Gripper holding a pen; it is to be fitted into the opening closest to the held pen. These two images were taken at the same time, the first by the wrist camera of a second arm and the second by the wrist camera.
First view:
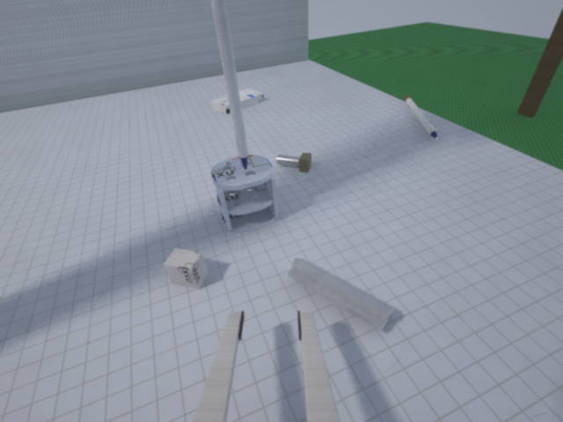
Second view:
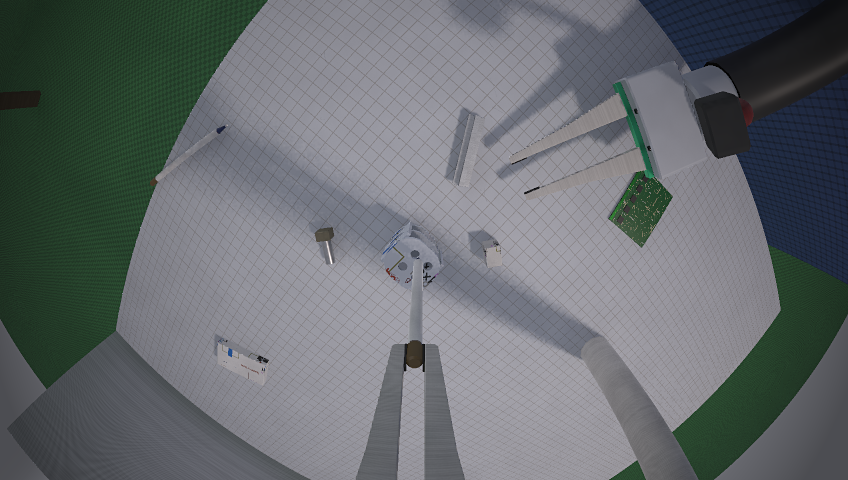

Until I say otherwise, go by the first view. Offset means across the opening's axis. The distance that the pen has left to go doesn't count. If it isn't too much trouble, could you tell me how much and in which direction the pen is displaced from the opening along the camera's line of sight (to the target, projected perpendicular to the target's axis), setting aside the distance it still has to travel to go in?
1.6 mm toward the camera
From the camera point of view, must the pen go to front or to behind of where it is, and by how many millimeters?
To behind, 1.6 mm
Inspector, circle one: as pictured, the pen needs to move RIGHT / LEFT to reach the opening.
Right
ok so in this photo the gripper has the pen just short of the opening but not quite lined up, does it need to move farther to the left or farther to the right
farther to the right
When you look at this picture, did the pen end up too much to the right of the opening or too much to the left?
left
